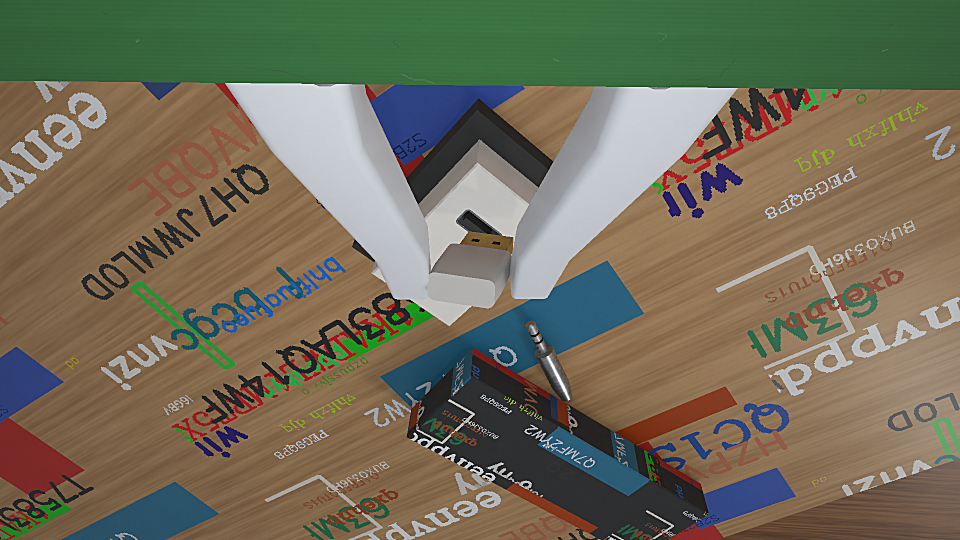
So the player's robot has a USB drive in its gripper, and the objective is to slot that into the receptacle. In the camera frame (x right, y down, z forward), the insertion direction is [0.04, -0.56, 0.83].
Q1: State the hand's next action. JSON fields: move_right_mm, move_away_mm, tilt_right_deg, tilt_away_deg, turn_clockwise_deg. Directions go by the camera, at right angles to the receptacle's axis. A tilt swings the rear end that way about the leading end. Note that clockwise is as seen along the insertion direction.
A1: {"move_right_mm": -3.3, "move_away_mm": 7.0, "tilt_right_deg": 12, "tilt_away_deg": 10, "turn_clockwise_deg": 39}
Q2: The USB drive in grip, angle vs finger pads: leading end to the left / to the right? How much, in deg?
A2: right, 16 degrees
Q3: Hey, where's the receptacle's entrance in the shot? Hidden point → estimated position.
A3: [479, 228]
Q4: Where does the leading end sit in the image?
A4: [490, 241]
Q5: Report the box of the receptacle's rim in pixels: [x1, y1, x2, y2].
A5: [456, 210, 501, 246]
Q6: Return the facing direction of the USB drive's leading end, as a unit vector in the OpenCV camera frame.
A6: [0.23, -0.39, 0.89]
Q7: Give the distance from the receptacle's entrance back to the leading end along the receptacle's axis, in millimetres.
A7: 17.8 mm
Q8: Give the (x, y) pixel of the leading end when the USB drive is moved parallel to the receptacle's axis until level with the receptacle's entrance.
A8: [492, 208]
